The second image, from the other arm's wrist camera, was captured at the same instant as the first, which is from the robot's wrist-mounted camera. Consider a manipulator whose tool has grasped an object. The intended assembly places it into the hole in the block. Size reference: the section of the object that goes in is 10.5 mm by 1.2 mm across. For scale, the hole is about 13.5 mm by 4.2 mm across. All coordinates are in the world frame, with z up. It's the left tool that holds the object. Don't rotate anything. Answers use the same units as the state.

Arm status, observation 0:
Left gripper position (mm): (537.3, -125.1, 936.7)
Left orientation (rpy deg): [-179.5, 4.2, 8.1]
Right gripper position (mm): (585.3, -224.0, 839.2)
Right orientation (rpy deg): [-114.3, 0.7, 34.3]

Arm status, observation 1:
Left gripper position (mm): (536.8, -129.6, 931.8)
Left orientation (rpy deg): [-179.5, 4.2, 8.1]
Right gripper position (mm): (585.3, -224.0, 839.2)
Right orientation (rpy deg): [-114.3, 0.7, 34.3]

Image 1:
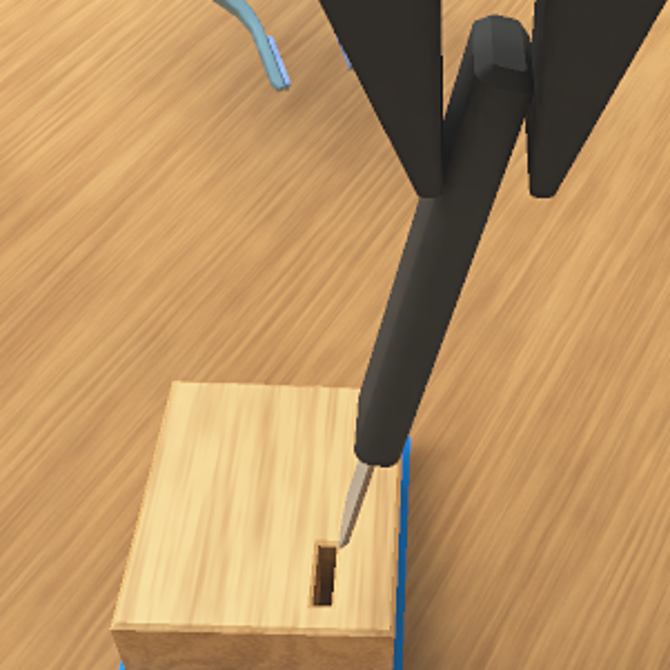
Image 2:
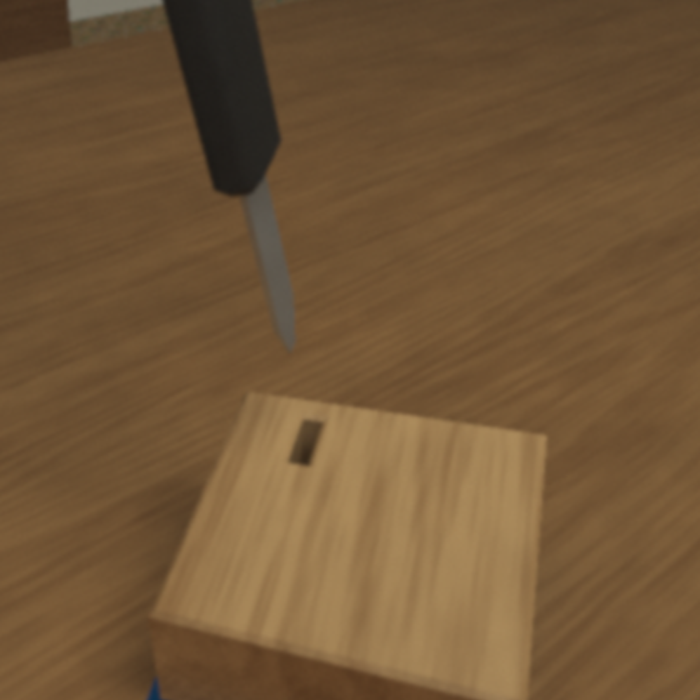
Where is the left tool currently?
(536.8, -129.6, 931.8)
